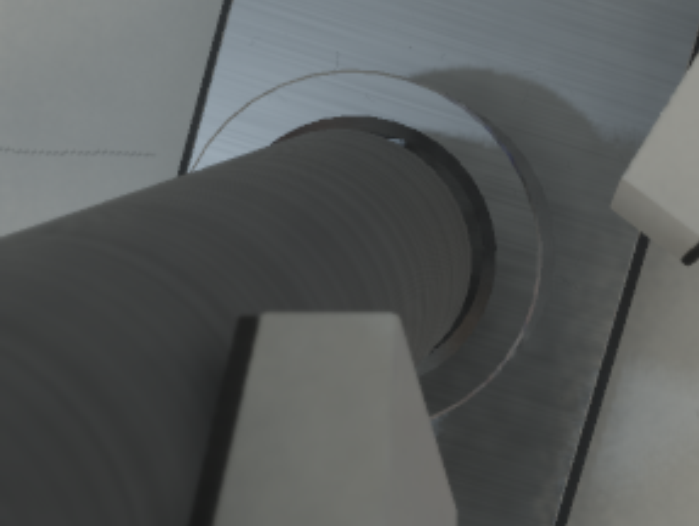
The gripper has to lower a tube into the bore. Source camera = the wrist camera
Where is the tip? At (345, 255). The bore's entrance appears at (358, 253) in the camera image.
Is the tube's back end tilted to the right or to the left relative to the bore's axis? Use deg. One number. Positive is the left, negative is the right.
4.3
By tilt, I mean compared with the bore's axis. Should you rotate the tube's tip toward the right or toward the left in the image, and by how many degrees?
Toward the left, 4.3°
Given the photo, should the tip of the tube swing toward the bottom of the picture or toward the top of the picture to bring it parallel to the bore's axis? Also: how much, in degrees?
down, 7.9 degrees
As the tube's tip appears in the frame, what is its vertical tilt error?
Tip tilted up
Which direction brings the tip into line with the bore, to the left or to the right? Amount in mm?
0.0 mm
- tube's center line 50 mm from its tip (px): (180, 363)
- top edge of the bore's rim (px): (355, 130)
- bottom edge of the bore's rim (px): (362, 374)
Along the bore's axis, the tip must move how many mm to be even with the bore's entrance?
Unclear from nearly end-on: roughly 1 to 21 mm. A side view would settle it.
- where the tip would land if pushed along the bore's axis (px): (358, 253)
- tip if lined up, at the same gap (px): (345, 255)
